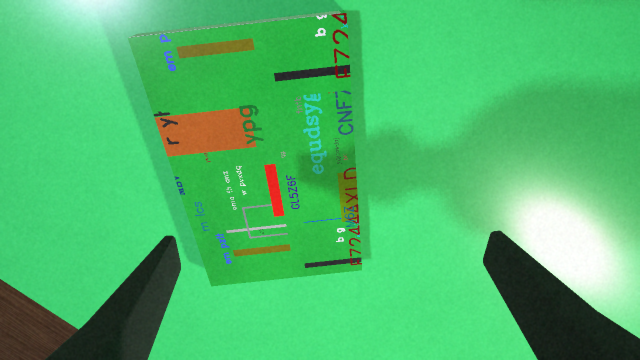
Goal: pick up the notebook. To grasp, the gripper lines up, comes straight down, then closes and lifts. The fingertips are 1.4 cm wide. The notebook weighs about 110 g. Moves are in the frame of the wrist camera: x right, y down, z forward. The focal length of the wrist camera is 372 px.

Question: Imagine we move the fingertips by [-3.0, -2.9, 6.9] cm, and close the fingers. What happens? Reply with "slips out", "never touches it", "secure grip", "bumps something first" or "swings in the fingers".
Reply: secure grip

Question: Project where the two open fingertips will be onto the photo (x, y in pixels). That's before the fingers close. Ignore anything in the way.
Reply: [170, 167] and [366, 165]

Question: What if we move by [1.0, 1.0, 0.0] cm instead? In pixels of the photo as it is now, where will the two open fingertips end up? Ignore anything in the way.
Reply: [212, 282] and [518, 276]

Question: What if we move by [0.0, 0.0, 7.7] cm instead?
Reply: [234, 222] and [421, 220]
